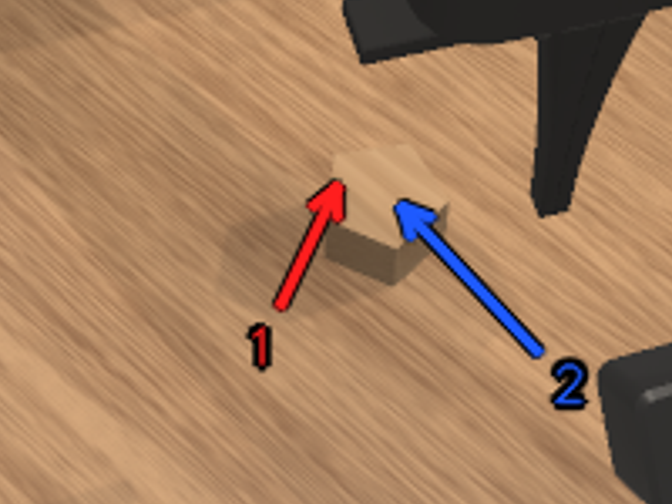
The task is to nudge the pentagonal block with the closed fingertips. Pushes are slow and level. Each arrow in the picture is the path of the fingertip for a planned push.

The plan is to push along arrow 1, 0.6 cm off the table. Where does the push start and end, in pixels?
From (280, 305) to (336, 187)

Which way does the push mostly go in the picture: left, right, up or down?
up

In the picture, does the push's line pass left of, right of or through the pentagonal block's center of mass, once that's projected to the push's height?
Left of it

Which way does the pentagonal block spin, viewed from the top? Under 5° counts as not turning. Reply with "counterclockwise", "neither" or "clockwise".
clockwise
